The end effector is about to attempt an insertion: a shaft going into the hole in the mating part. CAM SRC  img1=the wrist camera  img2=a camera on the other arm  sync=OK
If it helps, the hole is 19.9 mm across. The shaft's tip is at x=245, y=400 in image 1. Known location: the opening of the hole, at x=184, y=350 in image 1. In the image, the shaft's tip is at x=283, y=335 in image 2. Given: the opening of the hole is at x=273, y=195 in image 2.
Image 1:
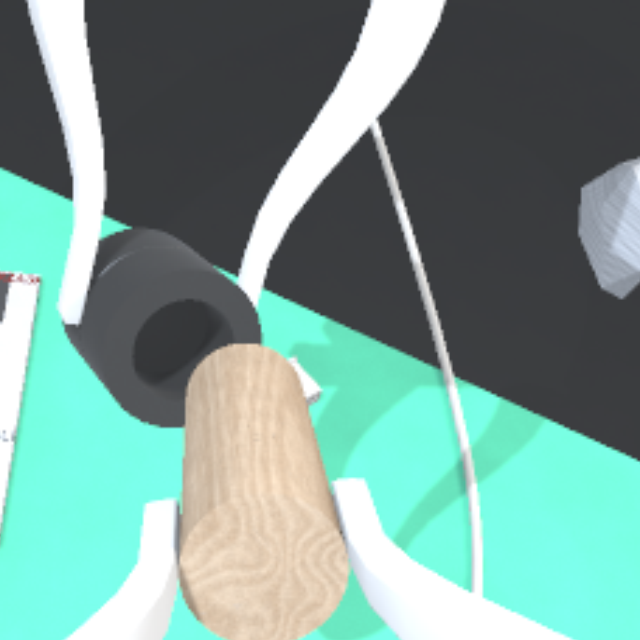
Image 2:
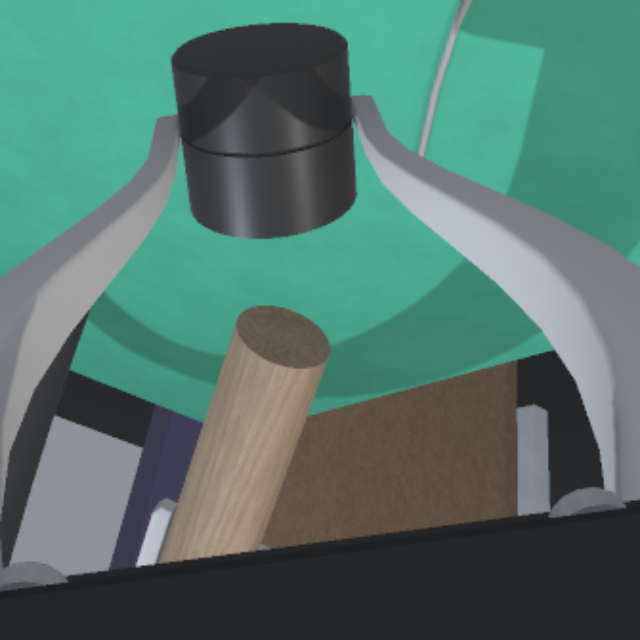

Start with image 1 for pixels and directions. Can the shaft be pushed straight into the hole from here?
No. Tilt the shaft's tail end 20° to the right and 7° toward the bottom of the picture, pivoting on its tip. Shift the shaft 2.2 mm toward the bottom of the picture. Then slide it straight in.
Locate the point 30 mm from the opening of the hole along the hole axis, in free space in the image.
x=247, y=413
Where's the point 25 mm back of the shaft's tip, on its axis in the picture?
x=250, y=453
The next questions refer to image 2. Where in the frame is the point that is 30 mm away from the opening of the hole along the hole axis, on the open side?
x=286, y=330
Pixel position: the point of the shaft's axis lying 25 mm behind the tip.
x=248, y=437
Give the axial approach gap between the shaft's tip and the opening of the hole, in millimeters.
29.4
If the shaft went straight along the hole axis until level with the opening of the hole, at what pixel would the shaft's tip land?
x=270, y=201
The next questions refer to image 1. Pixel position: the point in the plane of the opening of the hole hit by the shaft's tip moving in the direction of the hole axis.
x=183, y=339
